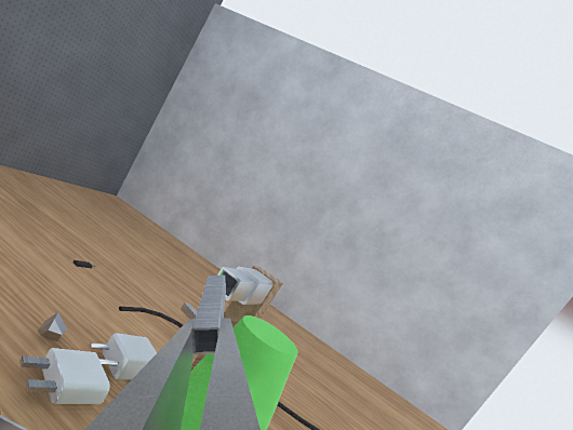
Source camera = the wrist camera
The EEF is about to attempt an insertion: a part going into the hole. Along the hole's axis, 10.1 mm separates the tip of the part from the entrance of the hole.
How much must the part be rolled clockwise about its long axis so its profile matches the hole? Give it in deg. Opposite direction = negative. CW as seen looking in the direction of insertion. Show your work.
Across its tip, its midline runs from [208, 284] to [225, 283]
Matched to the hole, that would run from [209, 279] to [224, 288]
So it's rolled about 33° counterclockwise
=> 33
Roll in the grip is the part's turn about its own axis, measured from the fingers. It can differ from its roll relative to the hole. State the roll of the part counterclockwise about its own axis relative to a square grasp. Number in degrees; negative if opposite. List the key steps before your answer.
Across its tip, its midline runs from [208, 284] to [225, 283]
Square in the fingers, that would run from [208, 284] to [225, 283]
So it's rolled about 0°
=> 0
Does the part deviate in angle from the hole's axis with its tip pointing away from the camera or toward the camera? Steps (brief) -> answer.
Tip at [216, 283]
50 mm back along its center line: [211, 312]
If it were straight, that would be at [160, 278]
The difference has a component of 43.7 px toward the camera
At about 1.83 px/mm, that's 43.7 / 1.83 = 23.9 mm
Its back end leans asin(23.9 / 50) = 29° that way, so its tip points away from the camera
=> Away
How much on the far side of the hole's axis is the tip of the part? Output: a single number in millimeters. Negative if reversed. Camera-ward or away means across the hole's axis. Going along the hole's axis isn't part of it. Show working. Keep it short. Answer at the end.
Tip at [216, 283], hole at [225, 283]
Gap along the axis ≈ 10.1 mm
Pushed straight in, it lands at [225, 284]
Its miss has a component of 0.4 px toward the camera
Scale that way ≈ 1.47 px/mm
Offset = 0.4 / 1.47 = 0.3 mm
=> -0.3
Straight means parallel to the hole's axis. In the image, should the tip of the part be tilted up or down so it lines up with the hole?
down
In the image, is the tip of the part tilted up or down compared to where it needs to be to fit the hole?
up
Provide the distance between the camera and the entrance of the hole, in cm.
22.8 cm
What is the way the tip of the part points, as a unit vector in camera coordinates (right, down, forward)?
[0.03, -0.20, 0.98]
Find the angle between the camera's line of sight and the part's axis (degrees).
15 degrees
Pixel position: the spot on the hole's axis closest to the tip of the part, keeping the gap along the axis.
[216, 282]
